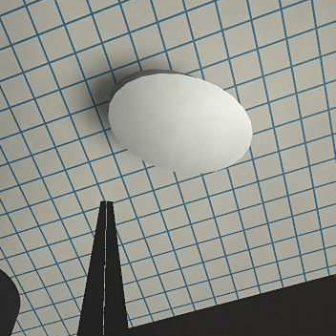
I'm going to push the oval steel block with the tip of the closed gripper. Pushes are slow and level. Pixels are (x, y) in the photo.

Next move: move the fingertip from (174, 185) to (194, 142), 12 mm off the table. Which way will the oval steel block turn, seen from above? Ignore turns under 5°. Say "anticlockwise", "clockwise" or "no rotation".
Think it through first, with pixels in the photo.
In the photo, it goes mostly up.
The center of mass is at (174, 118).
The push's line passes right of the center of mass.
Pushing up, right of the center of mass, turns it counterclockwise.
Answer: anticlockwise
